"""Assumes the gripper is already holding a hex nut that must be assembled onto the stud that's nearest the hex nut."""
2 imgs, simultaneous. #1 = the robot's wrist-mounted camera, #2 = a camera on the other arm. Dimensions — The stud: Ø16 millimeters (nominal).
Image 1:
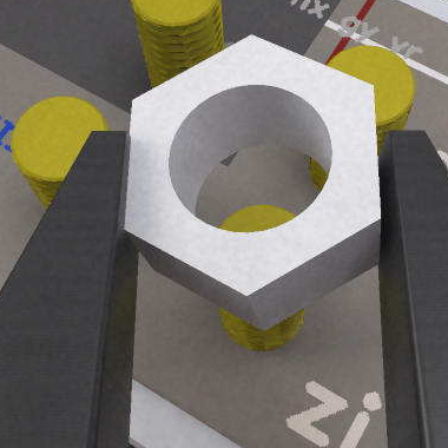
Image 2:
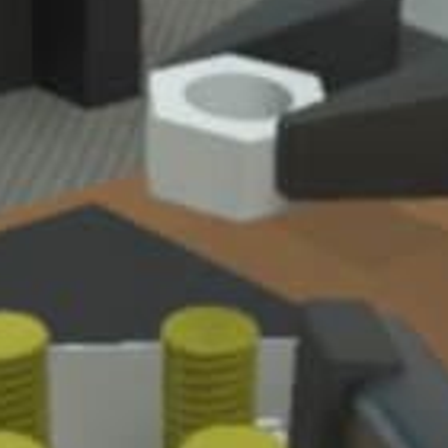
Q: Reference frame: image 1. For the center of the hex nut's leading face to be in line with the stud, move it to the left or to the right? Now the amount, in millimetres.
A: left, 0.2 mm

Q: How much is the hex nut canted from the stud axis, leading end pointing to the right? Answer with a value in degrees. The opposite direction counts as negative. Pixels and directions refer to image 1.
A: 7

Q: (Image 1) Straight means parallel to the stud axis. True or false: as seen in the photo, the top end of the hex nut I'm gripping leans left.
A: True

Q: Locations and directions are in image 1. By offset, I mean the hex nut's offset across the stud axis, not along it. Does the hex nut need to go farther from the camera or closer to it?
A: Farther from the camera, by 3.7 mm.

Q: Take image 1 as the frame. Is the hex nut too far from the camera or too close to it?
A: Too close to the camera, by 3.7 mm.
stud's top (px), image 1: (263, 251)
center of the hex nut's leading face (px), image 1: (265, 208)
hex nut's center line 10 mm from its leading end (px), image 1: (254, 170)
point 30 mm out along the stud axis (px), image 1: (264, 161)
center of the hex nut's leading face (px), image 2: (230, 175)
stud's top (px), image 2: (209, 327)
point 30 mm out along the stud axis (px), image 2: (211, 152)
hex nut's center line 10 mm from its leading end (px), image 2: (236, 117)
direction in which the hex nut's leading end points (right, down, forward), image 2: [-0.02, 0.85, 0.52]
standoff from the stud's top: 25.3 mm
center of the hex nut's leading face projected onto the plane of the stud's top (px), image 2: (227, 321)
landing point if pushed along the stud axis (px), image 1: (263, 274)

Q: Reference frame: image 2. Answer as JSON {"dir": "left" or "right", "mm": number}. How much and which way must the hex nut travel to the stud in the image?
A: {"dir": "left", "mm": 2.9}

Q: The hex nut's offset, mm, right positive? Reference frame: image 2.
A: 2.9 mm
